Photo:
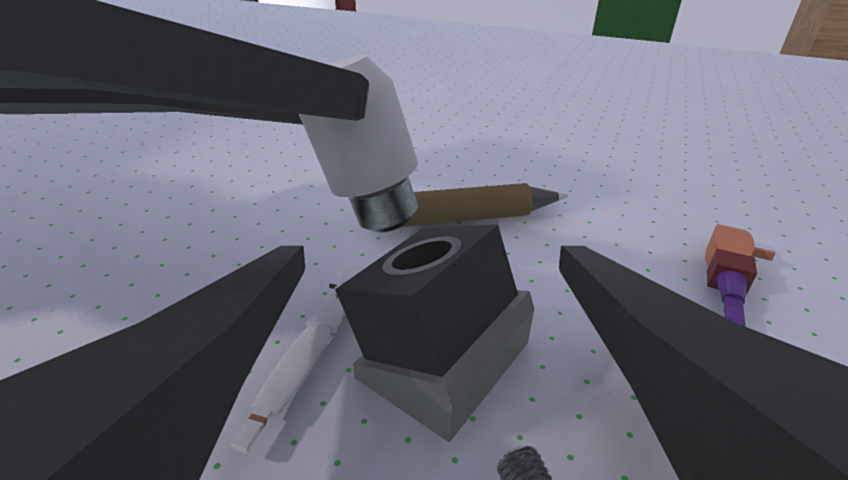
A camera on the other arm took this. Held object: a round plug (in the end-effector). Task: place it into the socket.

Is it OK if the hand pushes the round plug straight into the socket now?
No. Swing the round plug's rear end 10° further from the camera, pivoting on its leading end. Move the round plug 5 mm to the right and 3 mm nearer to the camera. Then slide it straight in.
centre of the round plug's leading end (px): (391, 221)
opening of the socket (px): (421, 254)
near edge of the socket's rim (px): (426, 265)
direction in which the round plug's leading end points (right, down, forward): [0.28, 0.84, 0.47]
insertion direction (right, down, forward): [0.31, 0.90, 0.31]
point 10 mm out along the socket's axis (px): (410, 221)
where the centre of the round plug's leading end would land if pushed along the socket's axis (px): (404, 256)
